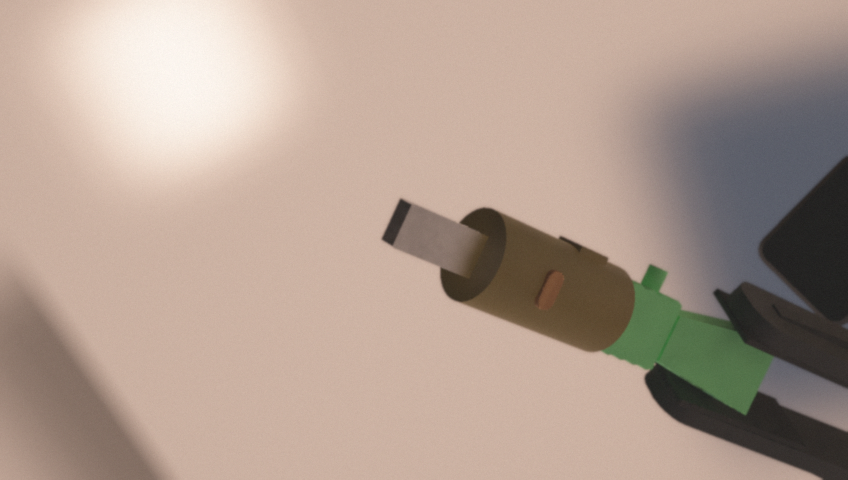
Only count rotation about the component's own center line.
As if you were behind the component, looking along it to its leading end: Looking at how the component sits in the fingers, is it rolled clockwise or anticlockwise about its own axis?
Clockwise
